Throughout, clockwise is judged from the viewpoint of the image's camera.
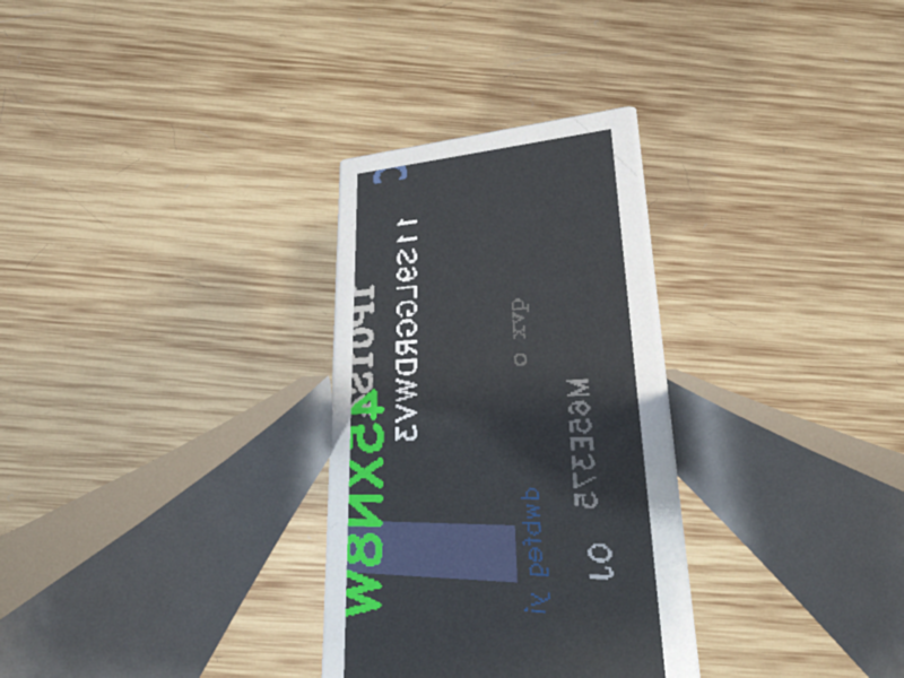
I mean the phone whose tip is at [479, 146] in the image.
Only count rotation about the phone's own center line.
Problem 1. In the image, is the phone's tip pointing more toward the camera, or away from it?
Away

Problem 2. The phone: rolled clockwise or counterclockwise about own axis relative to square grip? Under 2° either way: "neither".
Counterclockwise

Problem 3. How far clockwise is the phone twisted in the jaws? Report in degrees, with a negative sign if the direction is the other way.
-14.5
